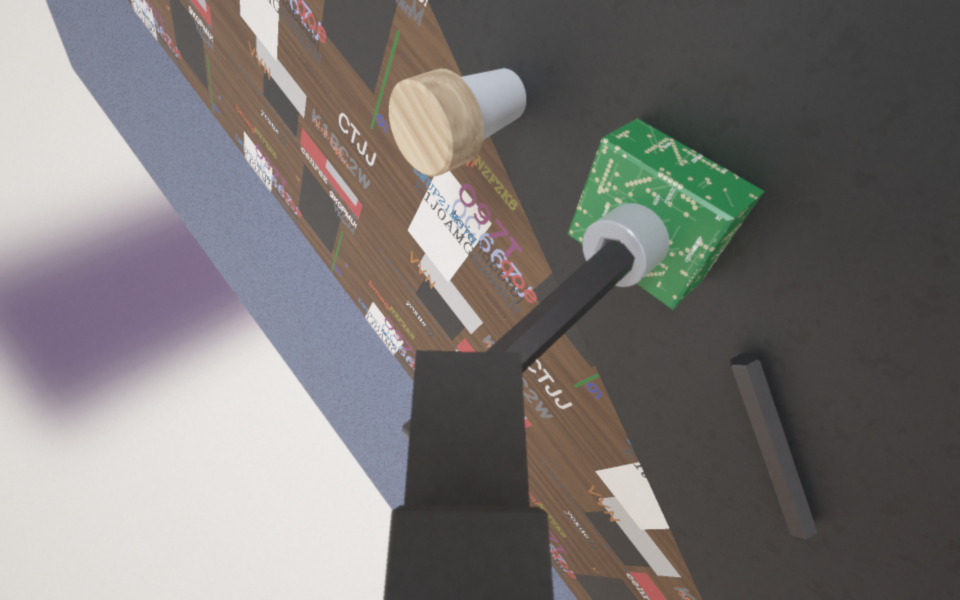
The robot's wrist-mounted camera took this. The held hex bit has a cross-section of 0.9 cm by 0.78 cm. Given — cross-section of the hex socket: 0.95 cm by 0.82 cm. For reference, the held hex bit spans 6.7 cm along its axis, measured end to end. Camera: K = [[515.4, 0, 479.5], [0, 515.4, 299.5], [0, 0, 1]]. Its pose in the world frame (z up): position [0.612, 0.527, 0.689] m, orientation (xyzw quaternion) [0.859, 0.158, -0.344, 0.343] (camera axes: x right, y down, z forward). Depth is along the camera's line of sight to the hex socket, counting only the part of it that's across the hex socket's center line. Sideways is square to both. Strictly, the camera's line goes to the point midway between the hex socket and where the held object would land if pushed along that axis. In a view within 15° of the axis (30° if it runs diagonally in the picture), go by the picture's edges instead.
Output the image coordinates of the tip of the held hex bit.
(621, 254)
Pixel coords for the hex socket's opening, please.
(612, 255)
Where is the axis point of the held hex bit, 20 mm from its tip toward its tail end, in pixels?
(568, 302)
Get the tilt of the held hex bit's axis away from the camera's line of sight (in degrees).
54
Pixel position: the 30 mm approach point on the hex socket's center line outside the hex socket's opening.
(539, 310)
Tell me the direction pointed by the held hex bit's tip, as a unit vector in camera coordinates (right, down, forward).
[0.71, -0.60, 0.36]
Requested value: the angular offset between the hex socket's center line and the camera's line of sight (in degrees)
44
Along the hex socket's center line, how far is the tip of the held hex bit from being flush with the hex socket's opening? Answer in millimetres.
5.1 mm
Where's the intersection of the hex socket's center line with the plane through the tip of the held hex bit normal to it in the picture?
(600, 263)
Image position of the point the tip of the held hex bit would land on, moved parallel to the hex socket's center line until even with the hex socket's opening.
(632, 245)
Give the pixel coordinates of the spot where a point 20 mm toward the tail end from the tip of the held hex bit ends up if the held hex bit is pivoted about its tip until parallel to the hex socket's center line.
(572, 292)
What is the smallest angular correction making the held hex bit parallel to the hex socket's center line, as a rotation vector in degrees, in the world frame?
[-12, 2, 0]
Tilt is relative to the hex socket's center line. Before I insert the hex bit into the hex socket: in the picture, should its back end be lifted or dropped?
Lifted
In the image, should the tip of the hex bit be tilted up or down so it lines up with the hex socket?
down
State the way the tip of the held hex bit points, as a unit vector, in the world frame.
[0.03, 0.20, -0.98]
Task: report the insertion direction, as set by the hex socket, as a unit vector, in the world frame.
[0.00, 0.00, -1.00]
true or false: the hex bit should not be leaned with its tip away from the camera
false
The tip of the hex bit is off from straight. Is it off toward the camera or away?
toward
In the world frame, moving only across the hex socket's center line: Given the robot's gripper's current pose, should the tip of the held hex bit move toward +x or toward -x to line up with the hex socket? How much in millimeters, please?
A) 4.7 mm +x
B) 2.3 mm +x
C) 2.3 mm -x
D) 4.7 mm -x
D
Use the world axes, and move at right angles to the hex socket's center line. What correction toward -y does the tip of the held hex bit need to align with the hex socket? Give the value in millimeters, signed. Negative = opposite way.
6.0
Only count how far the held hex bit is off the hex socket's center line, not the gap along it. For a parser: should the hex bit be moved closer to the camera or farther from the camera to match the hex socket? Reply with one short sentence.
It should be moved farther from the camera.
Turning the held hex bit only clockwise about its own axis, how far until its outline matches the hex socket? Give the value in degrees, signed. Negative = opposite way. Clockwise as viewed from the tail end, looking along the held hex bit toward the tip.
5
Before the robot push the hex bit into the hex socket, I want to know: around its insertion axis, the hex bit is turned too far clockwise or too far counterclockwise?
Too far counterclockwise
